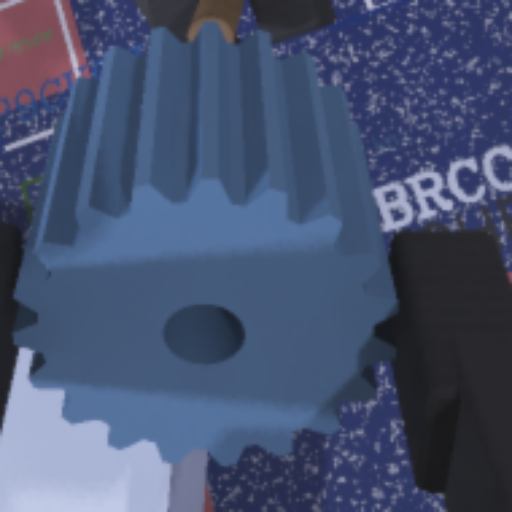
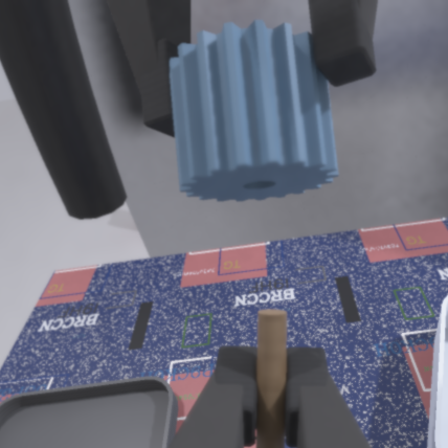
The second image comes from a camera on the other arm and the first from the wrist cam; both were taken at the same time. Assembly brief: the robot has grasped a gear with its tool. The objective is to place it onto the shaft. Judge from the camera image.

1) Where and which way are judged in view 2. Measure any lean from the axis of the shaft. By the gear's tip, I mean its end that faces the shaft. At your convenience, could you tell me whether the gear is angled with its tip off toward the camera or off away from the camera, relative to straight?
Toward
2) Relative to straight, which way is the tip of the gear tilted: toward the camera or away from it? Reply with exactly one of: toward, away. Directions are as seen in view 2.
toward
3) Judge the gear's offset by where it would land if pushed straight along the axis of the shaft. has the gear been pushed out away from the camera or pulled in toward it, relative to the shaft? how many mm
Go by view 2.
pushed out away from the camera, 1.5 mm
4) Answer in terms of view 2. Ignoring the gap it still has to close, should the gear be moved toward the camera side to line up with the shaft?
Yes
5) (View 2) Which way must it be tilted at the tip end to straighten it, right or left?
left
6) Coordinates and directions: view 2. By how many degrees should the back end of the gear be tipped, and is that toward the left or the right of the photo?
7°, toward the right.
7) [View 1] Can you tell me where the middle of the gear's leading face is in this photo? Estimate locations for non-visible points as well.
(205,156)
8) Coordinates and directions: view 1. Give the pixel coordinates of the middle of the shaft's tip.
(210,37)
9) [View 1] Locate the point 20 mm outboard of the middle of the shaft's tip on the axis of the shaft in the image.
(179,135)
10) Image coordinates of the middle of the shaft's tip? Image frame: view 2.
(272,312)
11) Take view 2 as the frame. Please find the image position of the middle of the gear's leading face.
(259,185)
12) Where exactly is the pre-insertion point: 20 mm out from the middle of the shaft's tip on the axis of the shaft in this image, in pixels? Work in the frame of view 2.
(274,200)
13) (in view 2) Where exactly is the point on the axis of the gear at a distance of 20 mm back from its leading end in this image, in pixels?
(248,78)
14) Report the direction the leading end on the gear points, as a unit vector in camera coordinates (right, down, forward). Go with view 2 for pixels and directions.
[0.10, 0.99, -0.06]
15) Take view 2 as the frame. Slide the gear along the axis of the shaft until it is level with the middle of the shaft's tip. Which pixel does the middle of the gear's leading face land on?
(257,310)
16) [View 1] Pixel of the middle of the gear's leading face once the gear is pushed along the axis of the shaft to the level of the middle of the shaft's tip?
(237,40)
